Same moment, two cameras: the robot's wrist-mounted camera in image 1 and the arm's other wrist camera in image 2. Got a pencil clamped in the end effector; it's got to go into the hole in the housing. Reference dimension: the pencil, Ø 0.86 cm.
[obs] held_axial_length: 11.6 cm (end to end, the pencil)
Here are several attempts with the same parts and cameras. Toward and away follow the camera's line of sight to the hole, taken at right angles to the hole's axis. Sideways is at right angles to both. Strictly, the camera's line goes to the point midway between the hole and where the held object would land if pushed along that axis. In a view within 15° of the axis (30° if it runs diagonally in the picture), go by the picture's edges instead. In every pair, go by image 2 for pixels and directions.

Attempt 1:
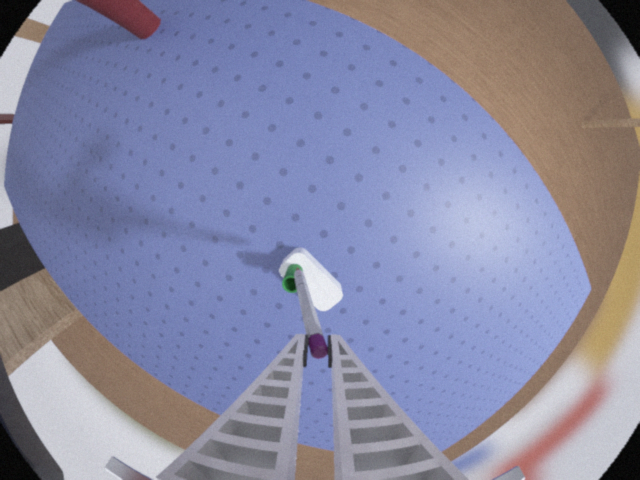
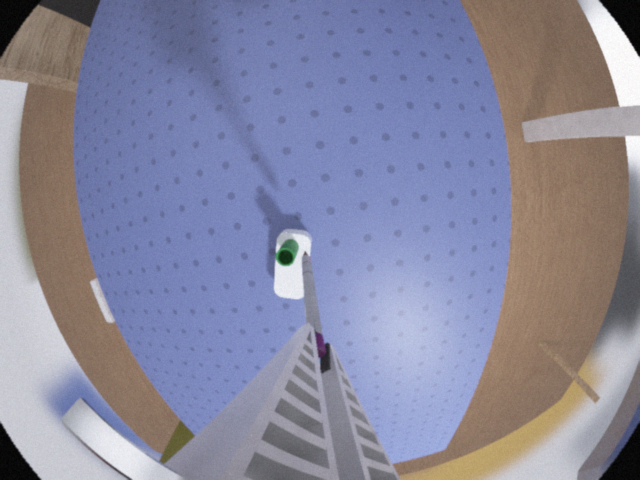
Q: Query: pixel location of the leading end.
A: (305, 250)

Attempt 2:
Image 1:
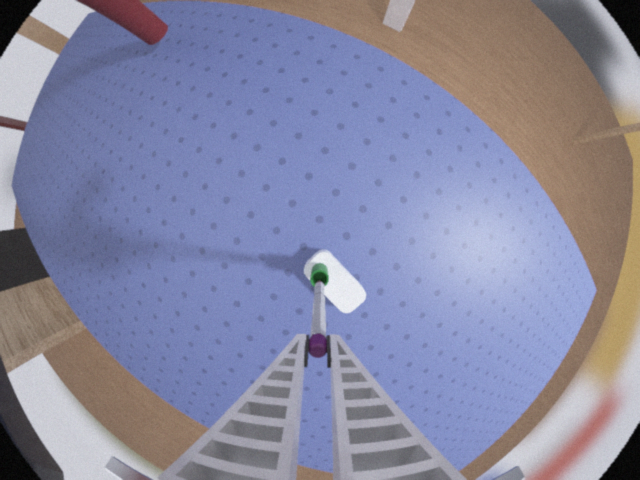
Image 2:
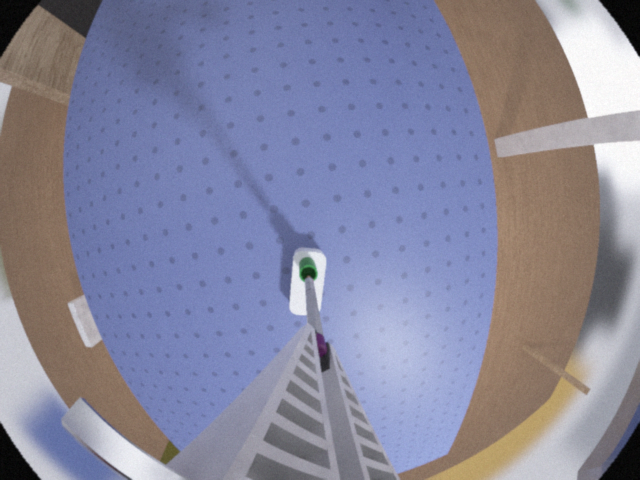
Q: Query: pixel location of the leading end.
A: (308, 275)

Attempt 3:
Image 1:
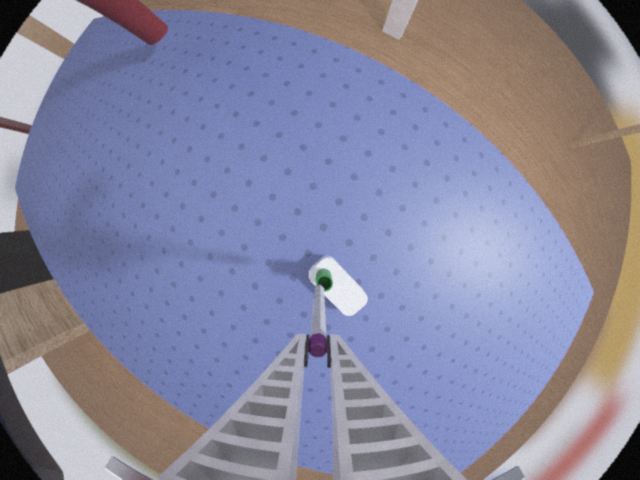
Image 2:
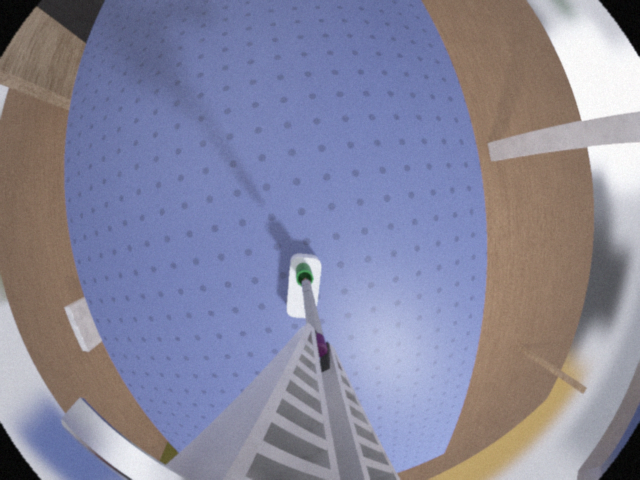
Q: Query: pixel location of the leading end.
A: (305, 278)

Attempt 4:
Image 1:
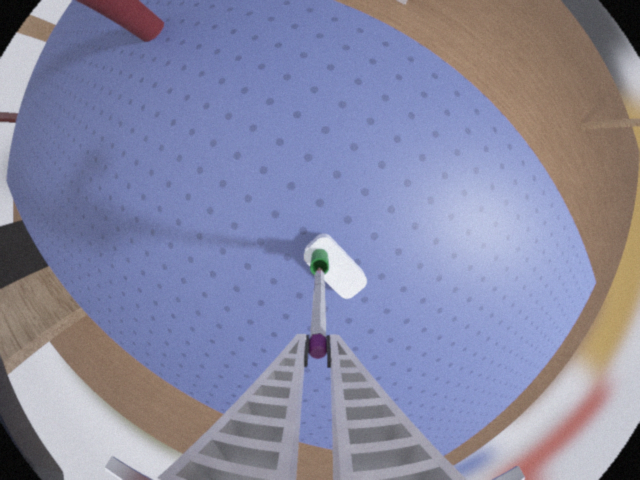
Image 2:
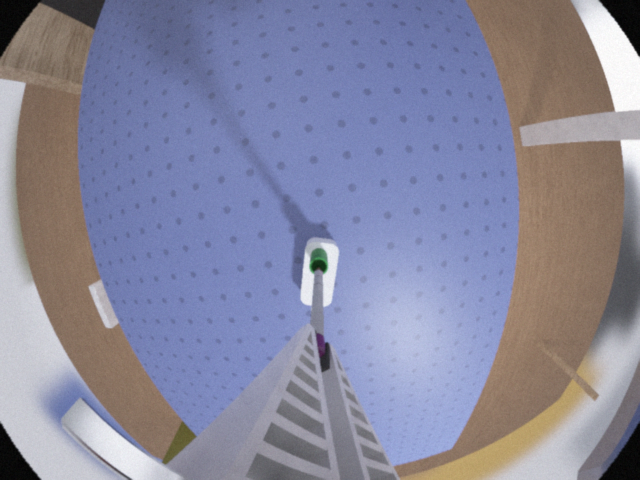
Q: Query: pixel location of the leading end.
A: (318, 267)

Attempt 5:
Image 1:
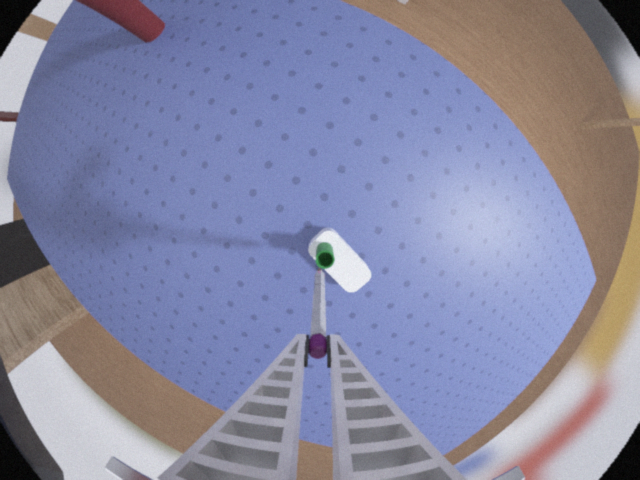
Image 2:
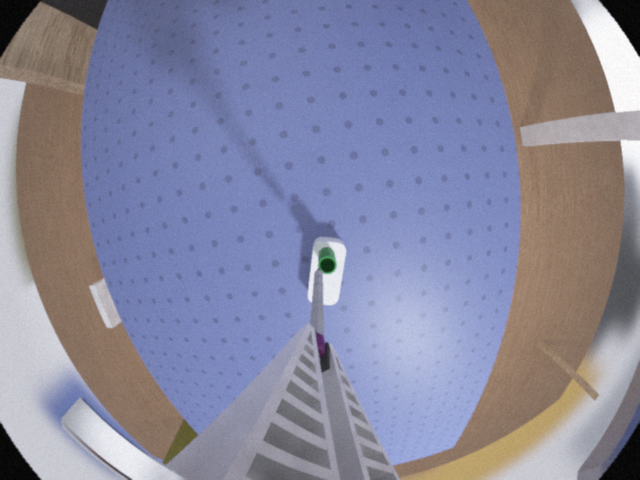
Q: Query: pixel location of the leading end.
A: (318, 267)
